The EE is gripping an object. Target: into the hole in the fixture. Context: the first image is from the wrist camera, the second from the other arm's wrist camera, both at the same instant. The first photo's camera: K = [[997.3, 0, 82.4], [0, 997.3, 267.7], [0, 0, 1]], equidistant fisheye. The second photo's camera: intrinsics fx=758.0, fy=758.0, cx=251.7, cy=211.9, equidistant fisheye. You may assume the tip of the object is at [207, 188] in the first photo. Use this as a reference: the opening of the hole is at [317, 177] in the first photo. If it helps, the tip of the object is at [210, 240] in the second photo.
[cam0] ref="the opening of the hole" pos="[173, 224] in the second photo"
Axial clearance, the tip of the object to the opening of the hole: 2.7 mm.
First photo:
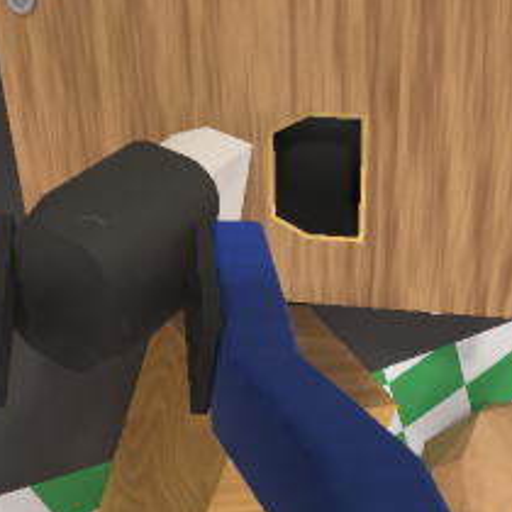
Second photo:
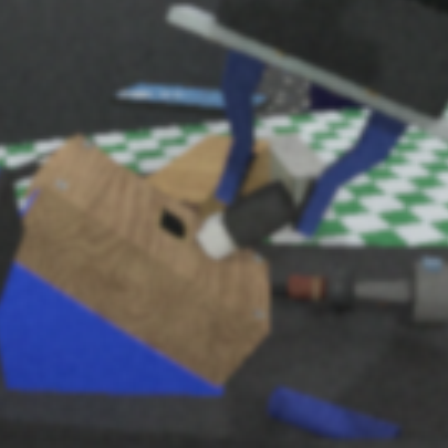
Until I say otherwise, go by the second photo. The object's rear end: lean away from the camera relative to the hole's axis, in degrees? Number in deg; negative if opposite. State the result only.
-3
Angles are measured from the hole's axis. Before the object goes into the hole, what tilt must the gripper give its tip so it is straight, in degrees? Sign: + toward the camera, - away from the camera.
+3°
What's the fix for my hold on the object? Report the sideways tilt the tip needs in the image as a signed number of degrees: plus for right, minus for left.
21°
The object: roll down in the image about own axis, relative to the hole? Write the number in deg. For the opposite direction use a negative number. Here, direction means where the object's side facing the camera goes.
-9
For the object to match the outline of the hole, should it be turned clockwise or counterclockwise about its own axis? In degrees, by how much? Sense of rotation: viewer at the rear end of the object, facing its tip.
counterclockwise, 9°
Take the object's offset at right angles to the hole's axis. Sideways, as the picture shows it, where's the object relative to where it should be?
Too far right
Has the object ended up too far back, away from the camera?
Yes
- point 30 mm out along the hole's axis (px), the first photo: [294, 306]
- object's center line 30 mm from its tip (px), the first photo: [82, 279]
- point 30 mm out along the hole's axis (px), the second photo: [217, 166]
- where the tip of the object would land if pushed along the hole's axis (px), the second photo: [206, 245]
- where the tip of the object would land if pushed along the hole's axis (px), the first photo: [210, 179]
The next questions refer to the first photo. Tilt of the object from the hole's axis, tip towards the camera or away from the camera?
away
